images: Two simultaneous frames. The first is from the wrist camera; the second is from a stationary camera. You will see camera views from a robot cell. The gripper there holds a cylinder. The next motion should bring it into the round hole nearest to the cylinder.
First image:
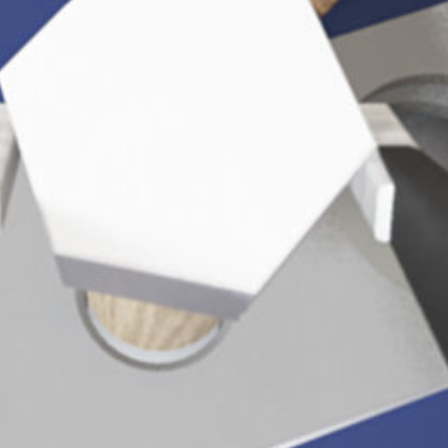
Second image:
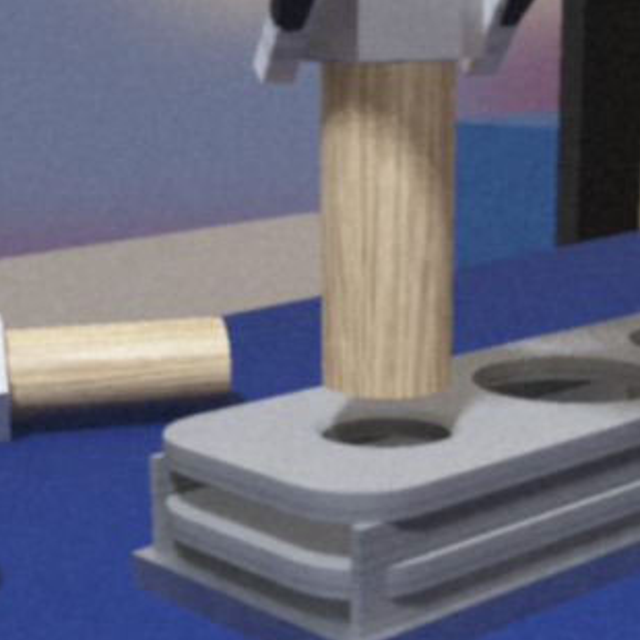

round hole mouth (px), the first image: [157, 284]
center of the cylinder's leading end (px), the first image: [159, 273]
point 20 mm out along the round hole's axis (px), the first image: [160, 264]
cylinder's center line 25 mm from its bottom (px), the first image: [163, 245]
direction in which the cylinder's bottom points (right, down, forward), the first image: [0.00, 0.42, 0.91]
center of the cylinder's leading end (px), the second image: [386, 381]
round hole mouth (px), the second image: [386, 427]
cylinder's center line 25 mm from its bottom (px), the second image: [387, 280]
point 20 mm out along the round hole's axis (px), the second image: [386, 347]
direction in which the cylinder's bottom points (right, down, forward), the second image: [0.01, 0.96, 0.30]
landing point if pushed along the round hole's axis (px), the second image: [386, 427]
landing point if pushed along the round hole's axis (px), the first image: [157, 284]

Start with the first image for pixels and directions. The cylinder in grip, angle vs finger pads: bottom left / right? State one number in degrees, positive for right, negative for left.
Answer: 0.0

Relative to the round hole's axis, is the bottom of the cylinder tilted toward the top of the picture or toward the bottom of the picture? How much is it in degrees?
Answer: 0.7° up

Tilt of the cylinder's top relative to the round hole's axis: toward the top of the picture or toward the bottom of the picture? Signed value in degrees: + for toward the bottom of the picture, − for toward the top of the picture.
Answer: +0.7

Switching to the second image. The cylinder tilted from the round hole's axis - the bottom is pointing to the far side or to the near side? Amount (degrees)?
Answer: 0.6° to the far side

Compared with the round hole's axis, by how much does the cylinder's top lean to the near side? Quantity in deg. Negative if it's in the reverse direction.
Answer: +0.6
